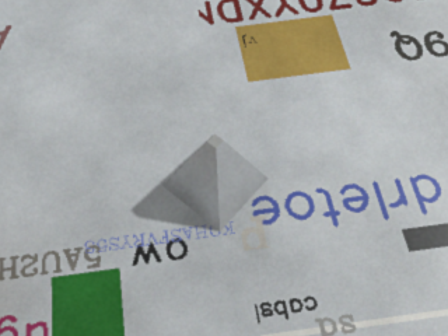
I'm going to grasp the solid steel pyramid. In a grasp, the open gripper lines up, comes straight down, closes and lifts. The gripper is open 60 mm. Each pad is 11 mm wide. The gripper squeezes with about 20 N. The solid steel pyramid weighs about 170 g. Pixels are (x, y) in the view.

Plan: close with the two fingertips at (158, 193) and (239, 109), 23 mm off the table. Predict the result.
It's held firmly, and lifts cleanly.
